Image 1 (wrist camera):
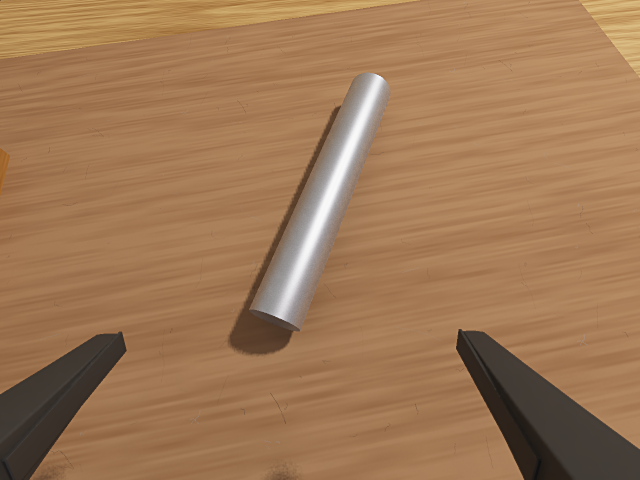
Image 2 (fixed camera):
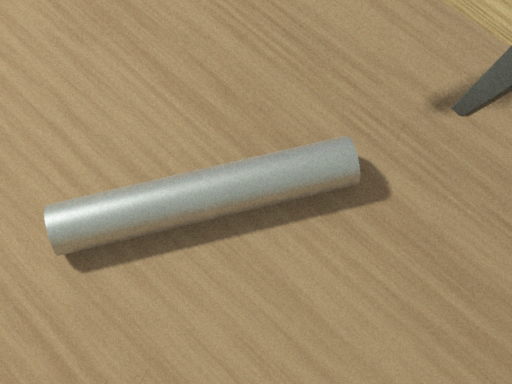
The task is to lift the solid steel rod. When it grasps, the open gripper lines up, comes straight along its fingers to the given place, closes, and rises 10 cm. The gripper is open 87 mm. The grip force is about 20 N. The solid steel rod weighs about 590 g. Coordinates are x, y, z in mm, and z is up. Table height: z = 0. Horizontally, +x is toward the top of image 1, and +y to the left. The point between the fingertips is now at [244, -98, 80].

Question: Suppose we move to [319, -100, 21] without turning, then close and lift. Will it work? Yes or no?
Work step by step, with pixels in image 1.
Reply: Open fingertips: [224, 206] and [398, 204]
Their height above the table: 21 mm
Way in: clear.
The fingers overlap it by 9 mm from their tips.
They meet a corner or a slope.
That's too steep for friction to hold.
Answer: No
